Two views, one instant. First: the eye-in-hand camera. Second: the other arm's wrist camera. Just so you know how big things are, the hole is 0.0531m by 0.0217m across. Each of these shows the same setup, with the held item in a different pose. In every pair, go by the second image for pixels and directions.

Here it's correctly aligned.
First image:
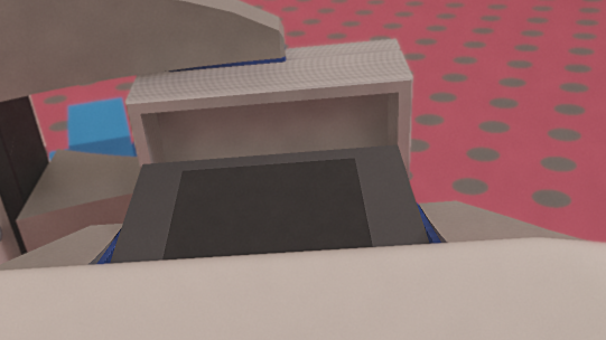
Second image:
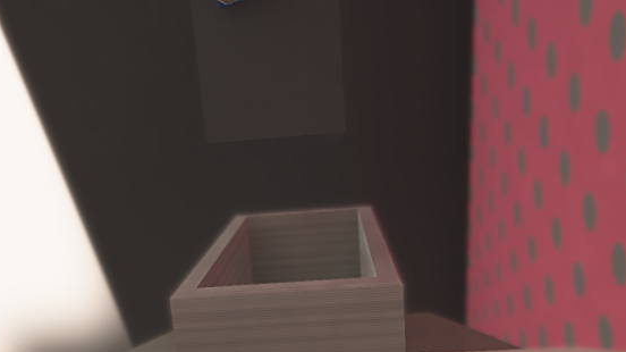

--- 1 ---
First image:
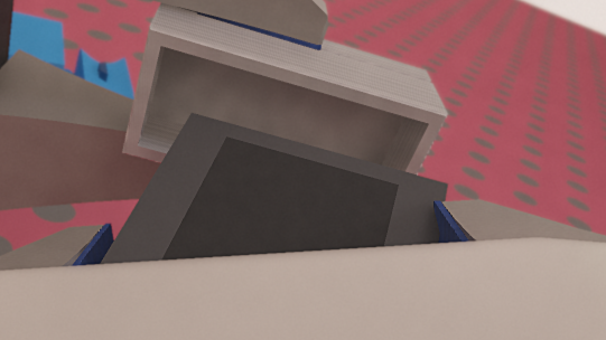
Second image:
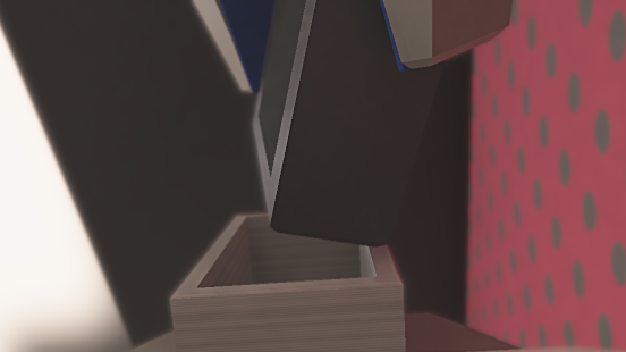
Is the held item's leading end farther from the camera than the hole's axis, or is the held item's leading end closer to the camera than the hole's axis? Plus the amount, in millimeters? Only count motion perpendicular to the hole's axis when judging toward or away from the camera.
farther, 6.6 mm
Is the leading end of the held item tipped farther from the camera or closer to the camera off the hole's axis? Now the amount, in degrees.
farther, 13°
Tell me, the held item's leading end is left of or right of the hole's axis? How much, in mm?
right, 2.5 mm
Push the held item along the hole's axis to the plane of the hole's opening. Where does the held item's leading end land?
(310, 230)
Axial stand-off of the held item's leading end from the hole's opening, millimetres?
8.1 mm

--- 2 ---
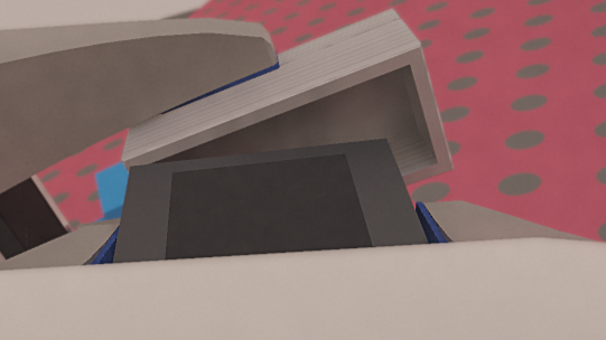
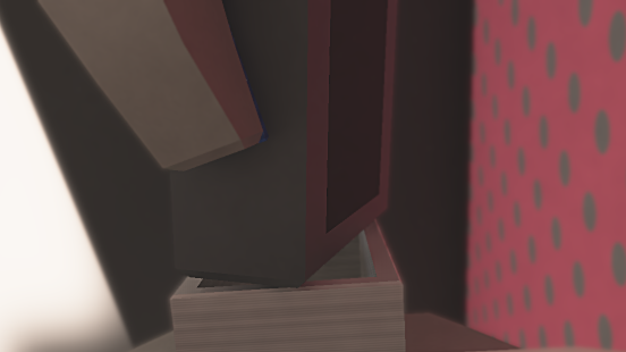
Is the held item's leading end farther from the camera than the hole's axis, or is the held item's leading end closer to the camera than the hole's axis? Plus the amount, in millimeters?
closer, 6.6 mm
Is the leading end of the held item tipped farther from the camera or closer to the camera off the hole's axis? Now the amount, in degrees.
farther, 2°
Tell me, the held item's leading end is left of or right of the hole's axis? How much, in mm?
right, 0.8 mm
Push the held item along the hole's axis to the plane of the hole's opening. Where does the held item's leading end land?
(301, 247)
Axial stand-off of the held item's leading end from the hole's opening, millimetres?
0.9 mm

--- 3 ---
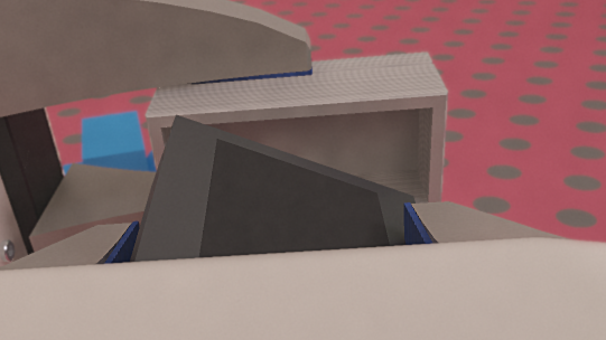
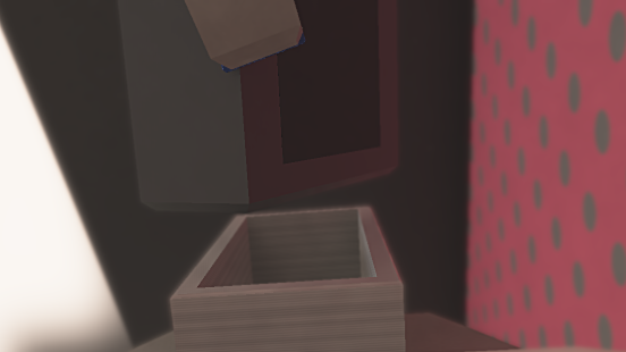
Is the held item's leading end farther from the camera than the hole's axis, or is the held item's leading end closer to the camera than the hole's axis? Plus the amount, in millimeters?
closer, 3.1 mm
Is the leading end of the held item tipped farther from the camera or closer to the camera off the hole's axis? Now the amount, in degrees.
closer, 1°
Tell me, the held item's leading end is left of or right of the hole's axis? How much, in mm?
left, 0.3 mm
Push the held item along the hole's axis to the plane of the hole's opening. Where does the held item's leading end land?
(294, 243)
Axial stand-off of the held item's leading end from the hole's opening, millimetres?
8.1 mm

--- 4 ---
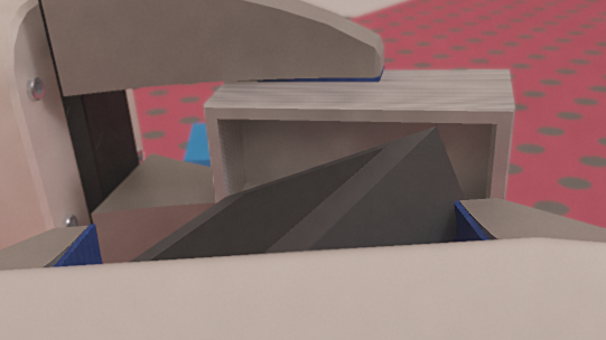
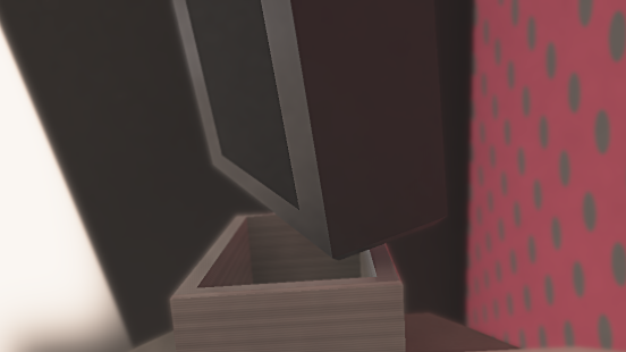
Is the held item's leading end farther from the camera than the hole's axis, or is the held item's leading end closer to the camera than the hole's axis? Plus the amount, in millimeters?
closer, 1.3 mm
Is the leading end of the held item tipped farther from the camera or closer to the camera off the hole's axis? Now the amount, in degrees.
farther, 14°
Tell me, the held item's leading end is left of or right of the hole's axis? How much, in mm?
right, 2.9 mm
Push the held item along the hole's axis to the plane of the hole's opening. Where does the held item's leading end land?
(314, 239)
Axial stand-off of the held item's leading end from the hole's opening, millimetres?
7.0 mm

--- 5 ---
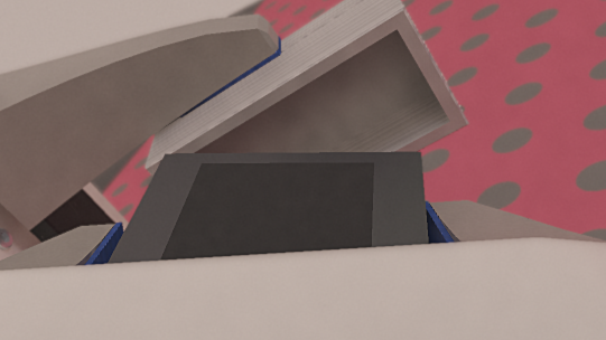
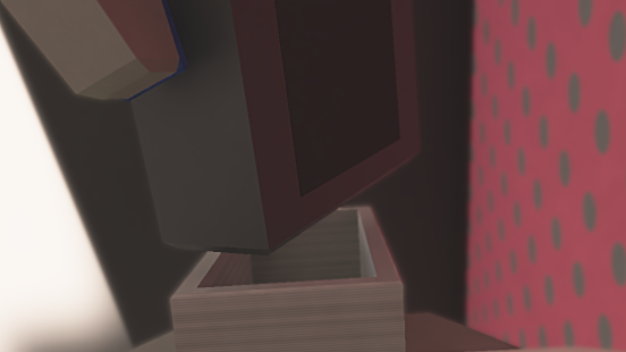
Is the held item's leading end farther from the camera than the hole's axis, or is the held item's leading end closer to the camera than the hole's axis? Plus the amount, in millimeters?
closer, 4.4 mm
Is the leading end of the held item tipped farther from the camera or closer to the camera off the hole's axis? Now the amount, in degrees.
farther, 7°
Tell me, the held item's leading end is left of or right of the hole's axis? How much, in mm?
right, 2.6 mm
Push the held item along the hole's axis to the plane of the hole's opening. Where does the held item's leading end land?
(313, 243)
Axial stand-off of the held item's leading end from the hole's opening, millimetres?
6.7 mm
